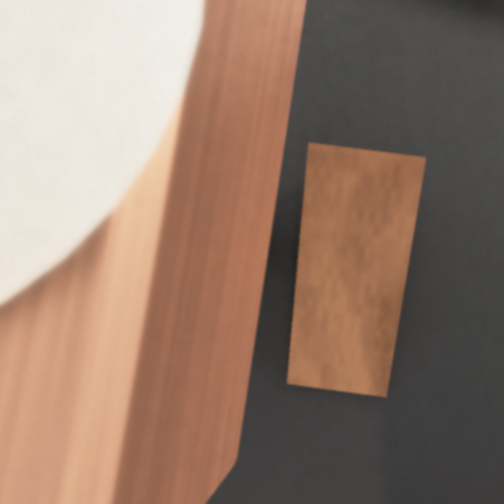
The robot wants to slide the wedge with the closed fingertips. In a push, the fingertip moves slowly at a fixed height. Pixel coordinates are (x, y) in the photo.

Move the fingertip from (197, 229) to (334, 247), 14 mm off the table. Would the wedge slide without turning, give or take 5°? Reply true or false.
true
